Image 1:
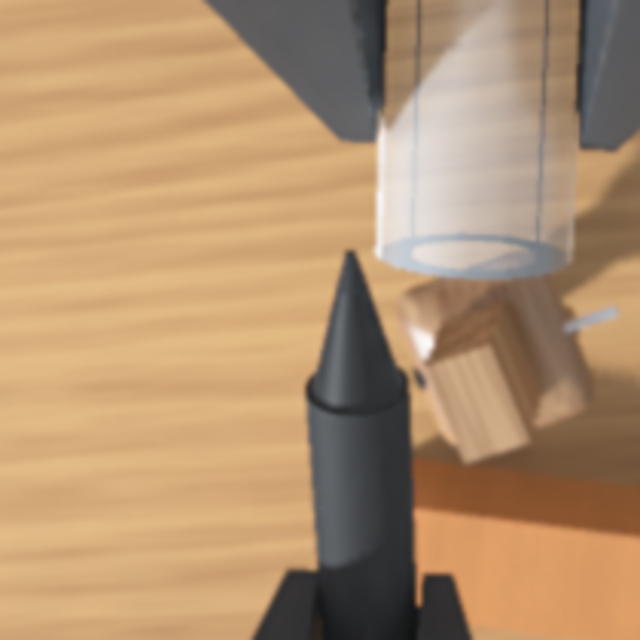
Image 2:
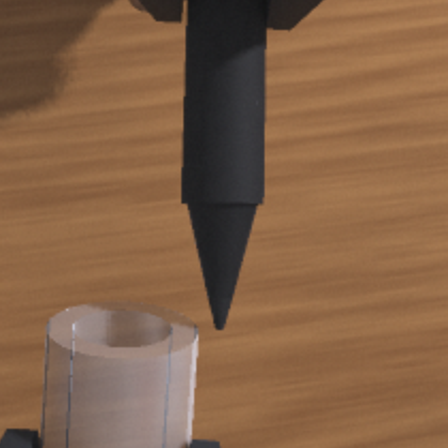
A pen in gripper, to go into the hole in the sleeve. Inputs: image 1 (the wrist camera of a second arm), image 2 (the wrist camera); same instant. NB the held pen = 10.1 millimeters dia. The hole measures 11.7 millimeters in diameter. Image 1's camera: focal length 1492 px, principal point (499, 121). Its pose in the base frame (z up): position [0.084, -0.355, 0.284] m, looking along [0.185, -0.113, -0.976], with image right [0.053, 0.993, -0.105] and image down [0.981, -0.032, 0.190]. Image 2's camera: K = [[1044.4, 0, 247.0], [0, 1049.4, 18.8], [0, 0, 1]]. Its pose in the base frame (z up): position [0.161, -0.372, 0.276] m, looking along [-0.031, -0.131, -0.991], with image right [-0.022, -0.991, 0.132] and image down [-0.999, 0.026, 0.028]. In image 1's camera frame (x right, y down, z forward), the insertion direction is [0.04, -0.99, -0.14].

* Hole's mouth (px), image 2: (122, 327)
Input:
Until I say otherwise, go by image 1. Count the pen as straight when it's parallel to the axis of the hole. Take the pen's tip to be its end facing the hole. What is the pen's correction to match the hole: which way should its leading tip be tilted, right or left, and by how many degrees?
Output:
Right, 3 degrees
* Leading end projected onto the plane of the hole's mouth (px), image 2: (219, 331)
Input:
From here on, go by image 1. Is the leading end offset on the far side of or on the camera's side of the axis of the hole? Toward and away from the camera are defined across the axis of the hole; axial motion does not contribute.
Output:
Far side
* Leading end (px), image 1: (350, 251)
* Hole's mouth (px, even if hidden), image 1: (474, 254)
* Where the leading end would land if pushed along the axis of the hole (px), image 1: (350, 248)
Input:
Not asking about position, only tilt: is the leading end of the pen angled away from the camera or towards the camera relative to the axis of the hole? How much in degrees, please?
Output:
Towards, 16°
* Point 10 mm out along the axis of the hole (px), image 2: (128, 244)
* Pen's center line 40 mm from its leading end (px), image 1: (368, 594)
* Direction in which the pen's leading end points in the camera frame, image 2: [-0.02, 0.98, -0.20]
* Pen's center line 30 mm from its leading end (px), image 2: (225, 76)
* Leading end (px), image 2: (219, 329)
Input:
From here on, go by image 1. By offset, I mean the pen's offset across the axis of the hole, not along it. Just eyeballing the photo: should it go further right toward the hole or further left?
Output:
It should go further right.
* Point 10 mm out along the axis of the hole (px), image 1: (470, 360)
